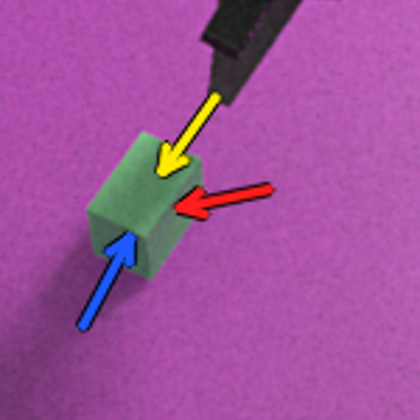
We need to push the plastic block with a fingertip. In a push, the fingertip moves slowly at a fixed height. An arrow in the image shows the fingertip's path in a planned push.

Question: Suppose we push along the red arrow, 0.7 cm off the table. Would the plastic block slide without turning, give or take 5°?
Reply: No
